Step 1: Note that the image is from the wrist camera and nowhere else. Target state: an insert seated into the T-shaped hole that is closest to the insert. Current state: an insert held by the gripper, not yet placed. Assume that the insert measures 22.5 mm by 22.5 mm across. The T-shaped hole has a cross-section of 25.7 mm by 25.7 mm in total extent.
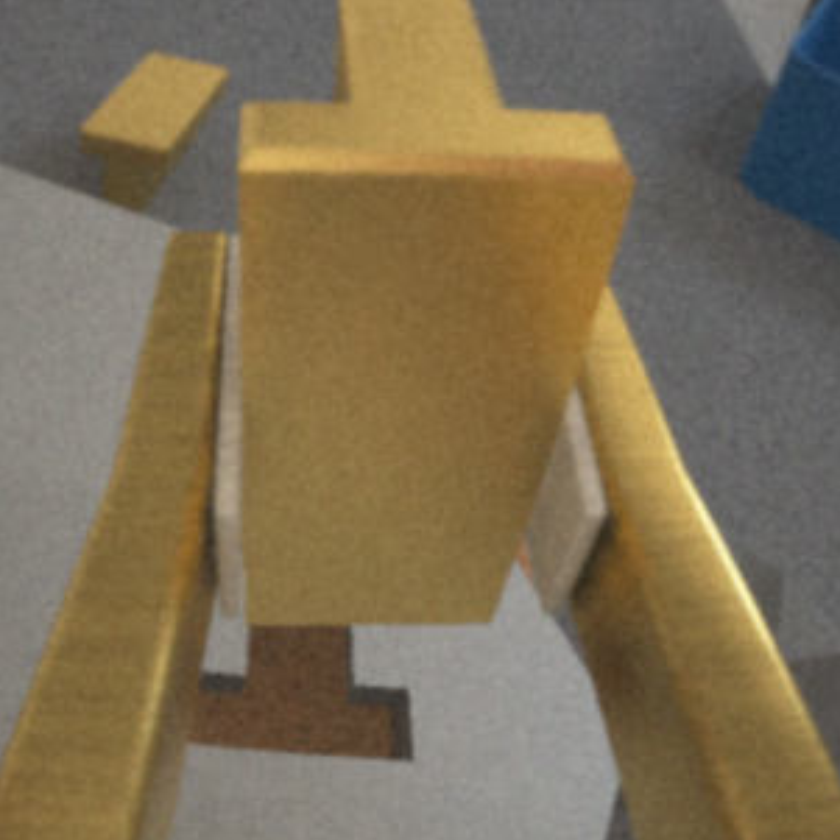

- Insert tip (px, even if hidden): (363, 528)
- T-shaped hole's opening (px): (300, 657)
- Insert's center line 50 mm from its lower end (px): (421, 73)
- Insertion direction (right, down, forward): [-0.14, 0.76, 0.64]
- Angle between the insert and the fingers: 90°
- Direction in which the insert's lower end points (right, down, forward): [-0.01, 0.70, 0.72]
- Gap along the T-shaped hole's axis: 26.1 mm
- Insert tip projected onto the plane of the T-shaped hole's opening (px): (316, 671)
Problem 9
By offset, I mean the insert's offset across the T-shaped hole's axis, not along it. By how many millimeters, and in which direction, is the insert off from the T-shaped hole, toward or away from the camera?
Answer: 1.2 mm toward the camera
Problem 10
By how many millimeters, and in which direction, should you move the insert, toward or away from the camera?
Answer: 1.2 mm away from the camera
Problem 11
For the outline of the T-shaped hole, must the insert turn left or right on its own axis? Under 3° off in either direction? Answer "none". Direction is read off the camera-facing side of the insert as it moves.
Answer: none
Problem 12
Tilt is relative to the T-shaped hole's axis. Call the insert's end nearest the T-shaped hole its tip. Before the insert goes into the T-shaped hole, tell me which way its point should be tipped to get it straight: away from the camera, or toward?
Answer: Toward
